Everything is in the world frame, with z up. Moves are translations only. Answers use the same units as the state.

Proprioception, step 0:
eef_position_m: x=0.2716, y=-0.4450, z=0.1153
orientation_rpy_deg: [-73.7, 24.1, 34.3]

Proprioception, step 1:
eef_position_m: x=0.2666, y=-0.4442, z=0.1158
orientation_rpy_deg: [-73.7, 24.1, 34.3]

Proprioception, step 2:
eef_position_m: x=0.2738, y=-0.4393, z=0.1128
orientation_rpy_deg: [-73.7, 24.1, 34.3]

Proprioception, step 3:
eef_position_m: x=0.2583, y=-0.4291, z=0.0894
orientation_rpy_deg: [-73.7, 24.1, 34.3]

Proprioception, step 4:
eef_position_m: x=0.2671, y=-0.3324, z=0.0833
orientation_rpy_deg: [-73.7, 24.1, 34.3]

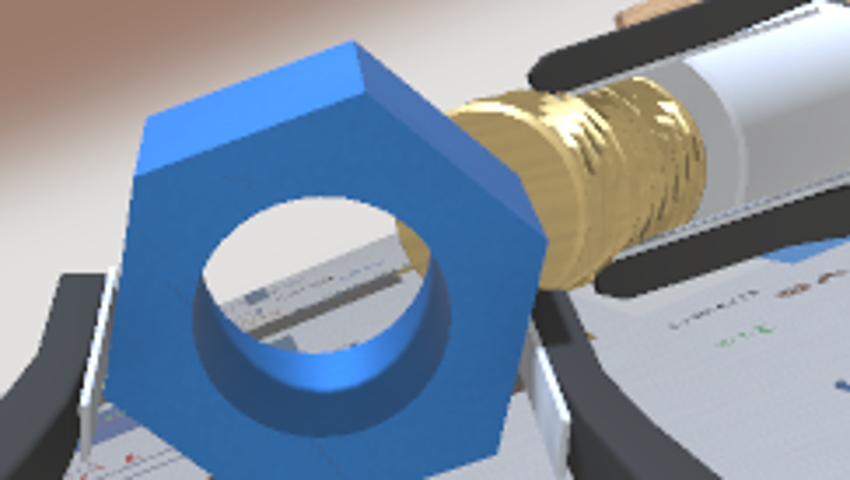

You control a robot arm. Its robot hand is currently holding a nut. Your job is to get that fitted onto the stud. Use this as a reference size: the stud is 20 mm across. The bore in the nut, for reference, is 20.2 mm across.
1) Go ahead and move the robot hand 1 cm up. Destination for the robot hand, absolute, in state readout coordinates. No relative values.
x=0.2671, y=-0.3324, z=0.0933
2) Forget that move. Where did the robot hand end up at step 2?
x=0.2738, y=-0.4393, z=0.1128
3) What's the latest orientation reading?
[-73.7, 24.1, 34.3]
